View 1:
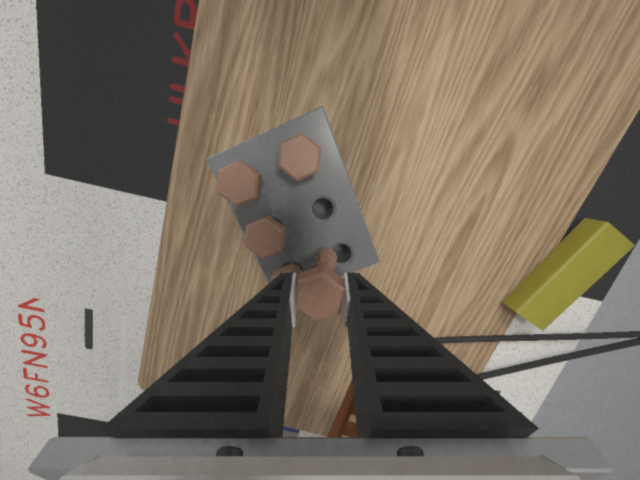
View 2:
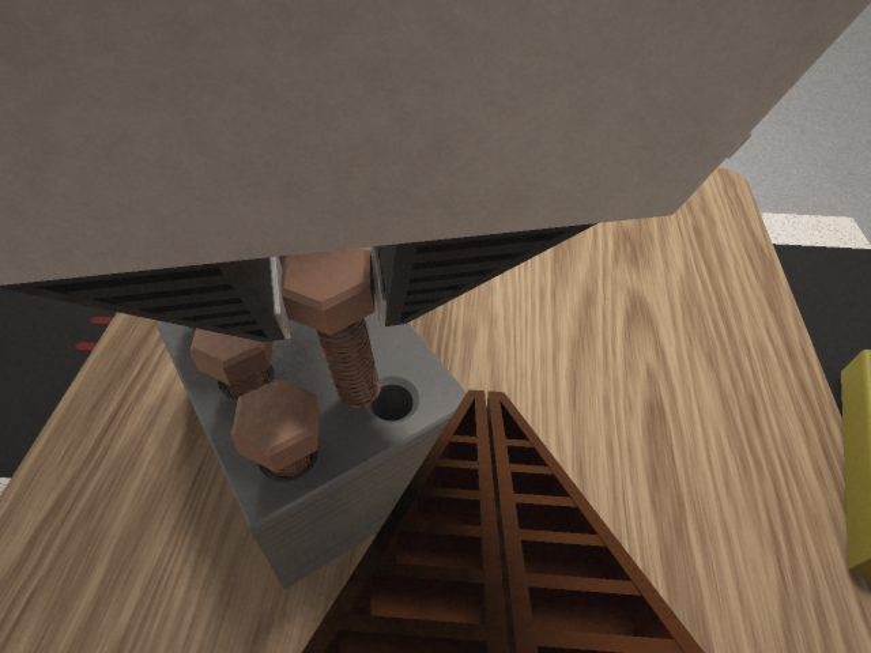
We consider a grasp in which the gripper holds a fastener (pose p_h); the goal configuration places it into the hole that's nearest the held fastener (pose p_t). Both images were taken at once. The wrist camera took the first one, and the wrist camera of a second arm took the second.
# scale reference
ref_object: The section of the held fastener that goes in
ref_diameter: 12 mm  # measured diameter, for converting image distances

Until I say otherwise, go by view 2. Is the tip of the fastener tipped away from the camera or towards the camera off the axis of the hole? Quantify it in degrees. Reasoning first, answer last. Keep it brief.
If it were straight, the fastener would be seen about 34° from end-on
It's seen about 34° from end-on
Its back end leans 34 - 34 = 0°
Answer: 0 degrees
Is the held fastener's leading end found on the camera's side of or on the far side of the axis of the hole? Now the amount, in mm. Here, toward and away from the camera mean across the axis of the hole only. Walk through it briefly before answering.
View 2: tip at (359, 390), hole at (391, 399)
View 1: tip at (326, 257), hole at (341, 254)
Let g be the gap along the axis, d the offset away from view 2's camera, and s the offset to the right in view 2
s ≈ -8.8 mm
In view 2 it looks 2.8 mm out along the axis: 0.54 g + 0.84 d + 0.04 s = 2.8
In view 1 it looks -0.4 mm out along the axis: 0.33 g - 0.89 d + 0.3 s = -0.4
Solving: g = 6.2 mm, d = -0.2 mm
Answer: Camera's side, 0.2 mm
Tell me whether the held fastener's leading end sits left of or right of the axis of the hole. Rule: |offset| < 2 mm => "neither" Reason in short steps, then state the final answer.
Tip at (359, 390), hole at (391, 399)
Gap along the axis ≈ 6.3 mm
Pushed straight in, it lands at (360, 402)
Its miss has a component of 31.2 px left
Scale that way ≈ 3.54 px/mm
Offset = 31.2 / 3.54 = 8.8 mm
Answer: Left
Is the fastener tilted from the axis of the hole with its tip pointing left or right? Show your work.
Tip at (359, 390)
30 mm back along its center line: (339, 321)
If it were straight, that would be at (351, 319)
The difference has a component of 11.3 px left
At about 4.32 px/mm, that's 11.3 / 4.32 = 2.6 mm
Its back end leans asin(2.6 / 30) = 5° that way, so its tip points right
Answer: Right
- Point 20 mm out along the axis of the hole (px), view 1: (344, 267)
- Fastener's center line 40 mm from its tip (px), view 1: (320, 289)
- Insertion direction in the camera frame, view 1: [0.00, -0.26, 0.96]
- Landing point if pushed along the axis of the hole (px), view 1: (326, 253)
